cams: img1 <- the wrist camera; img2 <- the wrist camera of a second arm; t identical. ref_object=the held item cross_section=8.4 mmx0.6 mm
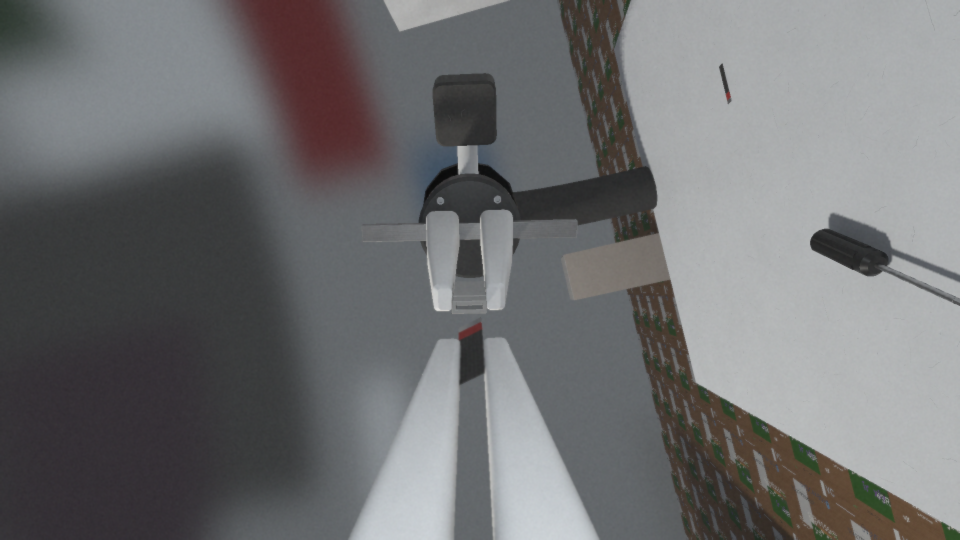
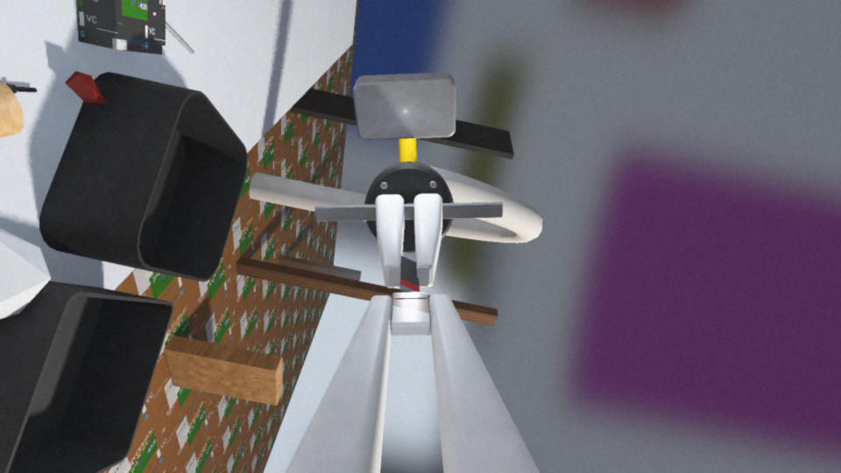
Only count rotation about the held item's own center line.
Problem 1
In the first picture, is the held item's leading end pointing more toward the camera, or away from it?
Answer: Away
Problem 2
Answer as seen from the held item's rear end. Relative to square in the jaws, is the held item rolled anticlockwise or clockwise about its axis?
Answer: Anticlockwise
